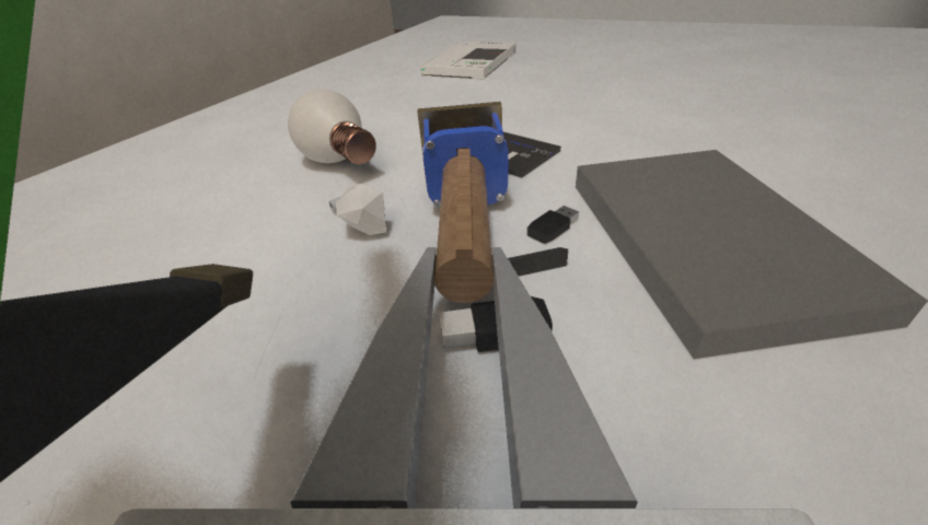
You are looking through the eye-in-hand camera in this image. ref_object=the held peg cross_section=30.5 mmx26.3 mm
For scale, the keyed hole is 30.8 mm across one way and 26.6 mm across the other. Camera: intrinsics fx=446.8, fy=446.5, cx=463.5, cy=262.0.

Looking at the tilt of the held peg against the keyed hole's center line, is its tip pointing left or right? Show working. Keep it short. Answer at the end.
Tip at (463, 174)
50 mm back along its center line: (463, 218)
If it were straight, that would be at (471, 217)
The difference has a component of 7.2 px left
At about 1.87 px/mm, that's 7.2 / 1.87 = 3.9 mm
Its rear end leans asin(3.9 / 50) = 4° that way, so its tip points right
Answer: right
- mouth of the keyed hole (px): (464, 174)
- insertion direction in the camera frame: [-0.08, -0.61, 0.79]
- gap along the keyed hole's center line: 1.2 mm
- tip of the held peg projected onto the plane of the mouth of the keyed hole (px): (463, 174)
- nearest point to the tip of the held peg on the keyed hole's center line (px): (464, 175)
